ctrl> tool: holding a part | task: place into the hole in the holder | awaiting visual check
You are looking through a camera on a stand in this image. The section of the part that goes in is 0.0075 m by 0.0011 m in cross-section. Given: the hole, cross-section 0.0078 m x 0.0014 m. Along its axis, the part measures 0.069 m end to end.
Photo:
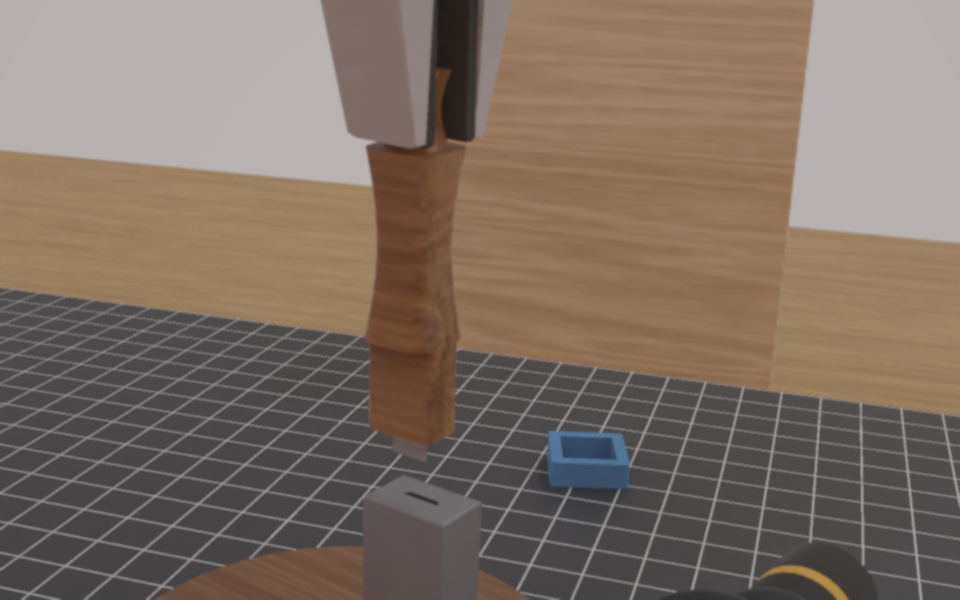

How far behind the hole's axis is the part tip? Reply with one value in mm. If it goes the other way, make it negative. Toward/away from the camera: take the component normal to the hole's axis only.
2.1
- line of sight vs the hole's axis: 63°
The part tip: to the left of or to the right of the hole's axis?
left
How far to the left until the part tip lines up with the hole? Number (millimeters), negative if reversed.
-2.2
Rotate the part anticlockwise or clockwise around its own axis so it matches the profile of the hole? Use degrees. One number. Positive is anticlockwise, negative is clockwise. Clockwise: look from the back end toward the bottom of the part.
-2
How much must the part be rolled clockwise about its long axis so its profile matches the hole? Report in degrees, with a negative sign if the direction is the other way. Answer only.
2
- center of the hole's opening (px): (422, 498)
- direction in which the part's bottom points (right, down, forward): [-0.03, 0.95, 0.30]
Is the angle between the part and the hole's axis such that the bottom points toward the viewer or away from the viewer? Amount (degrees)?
0°
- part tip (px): (411, 455)
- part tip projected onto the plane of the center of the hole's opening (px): (410, 492)
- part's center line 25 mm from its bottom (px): (413, 324)
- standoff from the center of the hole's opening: 7.3 mm
